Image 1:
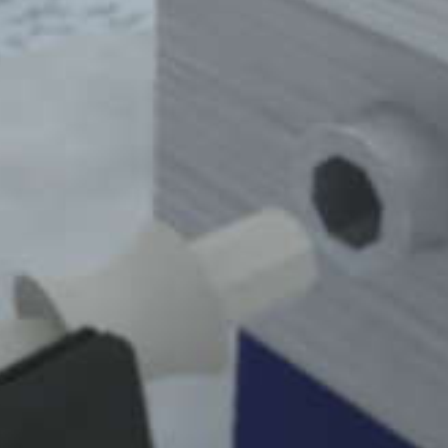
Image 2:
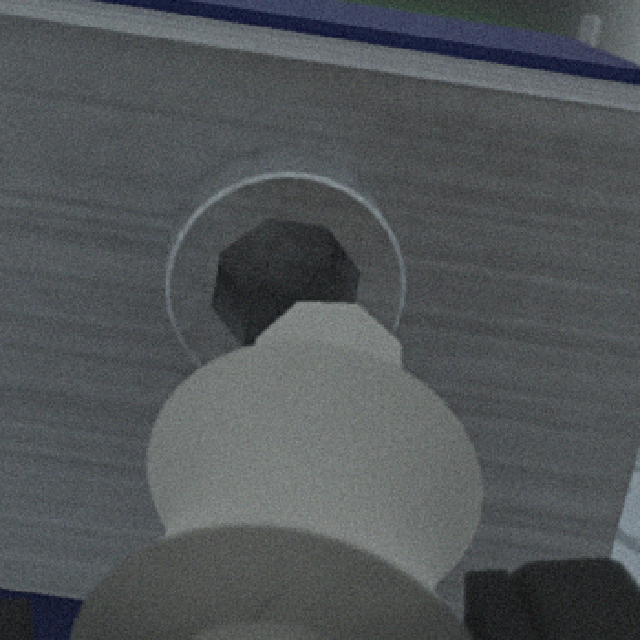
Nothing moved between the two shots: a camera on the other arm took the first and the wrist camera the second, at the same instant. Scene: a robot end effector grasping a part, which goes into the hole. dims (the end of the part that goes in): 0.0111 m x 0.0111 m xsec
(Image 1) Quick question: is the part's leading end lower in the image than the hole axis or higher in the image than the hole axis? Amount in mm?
Lower, 3 mm

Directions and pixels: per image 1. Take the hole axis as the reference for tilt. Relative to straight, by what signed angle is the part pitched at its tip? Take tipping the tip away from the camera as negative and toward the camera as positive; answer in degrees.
+13°

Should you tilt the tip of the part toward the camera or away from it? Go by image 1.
away

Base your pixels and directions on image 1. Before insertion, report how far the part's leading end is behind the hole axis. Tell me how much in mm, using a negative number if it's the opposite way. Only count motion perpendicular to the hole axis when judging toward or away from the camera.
-2

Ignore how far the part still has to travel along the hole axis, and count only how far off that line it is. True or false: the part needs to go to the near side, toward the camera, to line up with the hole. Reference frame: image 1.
False
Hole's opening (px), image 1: (346, 202)
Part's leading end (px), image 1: (294, 248)
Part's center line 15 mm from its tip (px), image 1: (192, 293)
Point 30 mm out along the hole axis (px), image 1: (169, 281)
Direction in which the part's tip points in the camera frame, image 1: [0.89, -0.37, 0.28]
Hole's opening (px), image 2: (285, 289)
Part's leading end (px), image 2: (330, 358)
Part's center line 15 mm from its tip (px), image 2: (312, 471)
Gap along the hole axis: 12 mm
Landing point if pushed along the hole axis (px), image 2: (315, 304)
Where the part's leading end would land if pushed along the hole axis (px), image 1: (361, 217)

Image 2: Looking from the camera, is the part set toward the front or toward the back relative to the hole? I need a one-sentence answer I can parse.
It is set toward the back.

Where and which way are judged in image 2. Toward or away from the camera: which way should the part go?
Toward the camera
